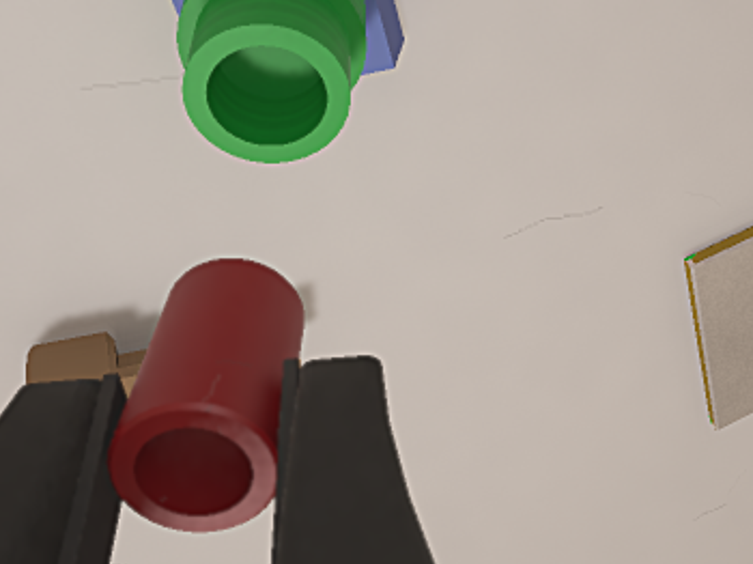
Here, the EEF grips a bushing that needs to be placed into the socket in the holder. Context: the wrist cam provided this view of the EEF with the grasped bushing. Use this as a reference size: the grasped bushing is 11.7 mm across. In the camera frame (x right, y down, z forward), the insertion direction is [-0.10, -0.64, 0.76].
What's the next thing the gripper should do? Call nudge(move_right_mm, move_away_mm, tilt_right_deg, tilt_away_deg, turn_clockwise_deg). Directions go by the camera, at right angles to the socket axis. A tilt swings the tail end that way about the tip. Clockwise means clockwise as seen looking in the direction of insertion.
nudge(0.6, 0.4, 5, 12, 0)
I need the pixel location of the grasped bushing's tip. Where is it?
(235, 316)
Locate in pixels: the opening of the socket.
(267, 97)
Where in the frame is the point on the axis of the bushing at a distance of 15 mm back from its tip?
(204, 434)
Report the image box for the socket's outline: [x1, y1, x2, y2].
[206, 45, 327, 145]
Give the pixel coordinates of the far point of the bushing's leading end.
(228, 371)
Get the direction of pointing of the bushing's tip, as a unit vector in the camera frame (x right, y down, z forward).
[-0.06, -0.46, 0.89]
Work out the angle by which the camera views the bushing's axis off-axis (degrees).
35°
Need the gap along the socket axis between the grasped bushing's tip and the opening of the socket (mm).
34.5 mm
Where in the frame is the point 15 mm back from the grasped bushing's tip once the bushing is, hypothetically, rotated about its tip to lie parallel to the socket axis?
(218, 464)
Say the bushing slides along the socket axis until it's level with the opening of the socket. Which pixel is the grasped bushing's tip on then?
(262, 94)
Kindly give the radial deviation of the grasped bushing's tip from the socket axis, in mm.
0.7 mm
